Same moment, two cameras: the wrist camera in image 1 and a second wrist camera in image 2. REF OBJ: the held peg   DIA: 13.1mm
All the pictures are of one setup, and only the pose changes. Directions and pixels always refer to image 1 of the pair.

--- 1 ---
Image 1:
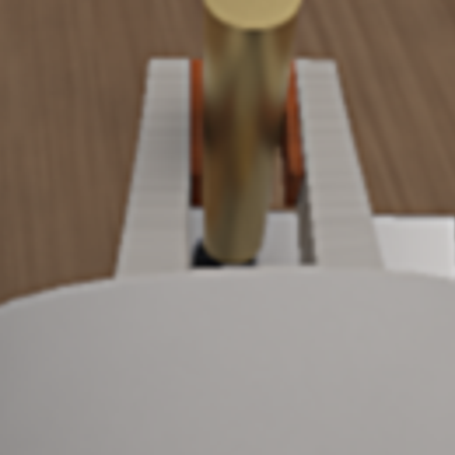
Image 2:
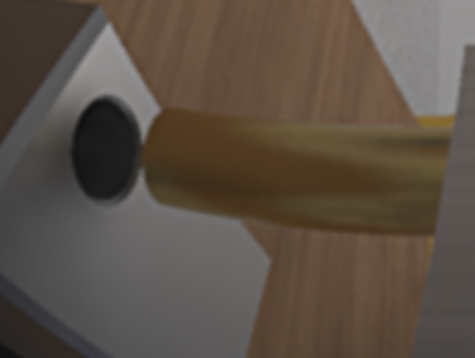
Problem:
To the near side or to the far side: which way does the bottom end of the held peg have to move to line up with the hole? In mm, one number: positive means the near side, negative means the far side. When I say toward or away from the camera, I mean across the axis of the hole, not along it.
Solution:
2.1
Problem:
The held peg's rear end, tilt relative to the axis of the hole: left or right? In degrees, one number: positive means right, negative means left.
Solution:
3
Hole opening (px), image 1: (222, 259)
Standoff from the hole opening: 7.0 mm

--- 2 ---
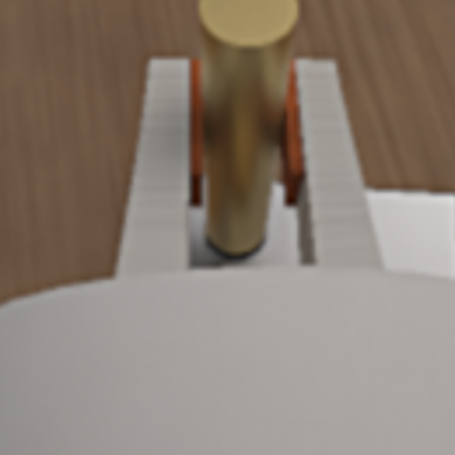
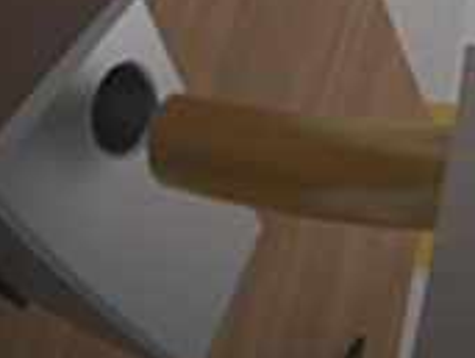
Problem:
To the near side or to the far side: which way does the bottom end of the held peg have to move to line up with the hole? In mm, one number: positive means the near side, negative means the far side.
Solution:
-2.2
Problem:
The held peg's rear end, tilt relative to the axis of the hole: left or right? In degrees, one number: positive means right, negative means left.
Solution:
-1
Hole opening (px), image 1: (235, 230)
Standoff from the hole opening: 9.4 mm

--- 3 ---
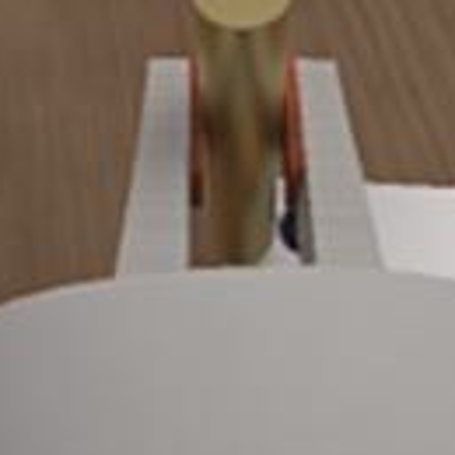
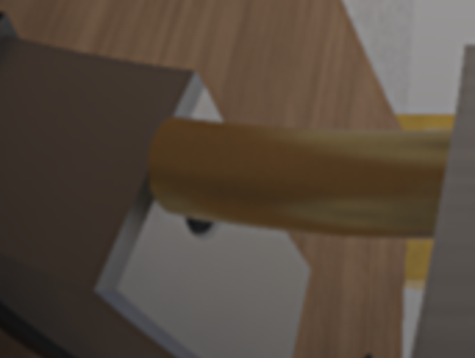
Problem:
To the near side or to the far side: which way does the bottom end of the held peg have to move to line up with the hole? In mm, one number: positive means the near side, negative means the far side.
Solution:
-6.4
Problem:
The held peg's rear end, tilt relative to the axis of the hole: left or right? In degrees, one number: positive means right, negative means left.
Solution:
-3
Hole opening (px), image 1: (310, 227)
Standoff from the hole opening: 2.9 mm

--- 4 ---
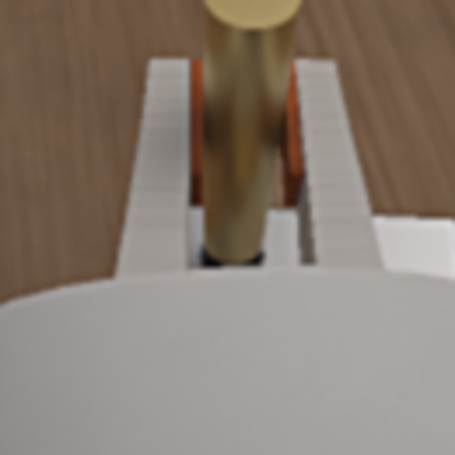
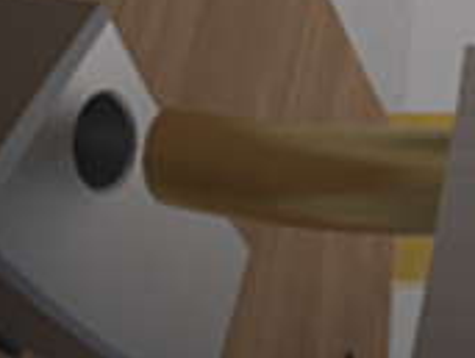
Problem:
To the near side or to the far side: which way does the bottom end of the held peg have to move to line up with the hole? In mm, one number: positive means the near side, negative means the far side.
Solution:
0.0
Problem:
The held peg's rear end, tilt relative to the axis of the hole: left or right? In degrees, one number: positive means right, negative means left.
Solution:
0
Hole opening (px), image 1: (231, 255)
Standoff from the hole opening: 9.6 mm
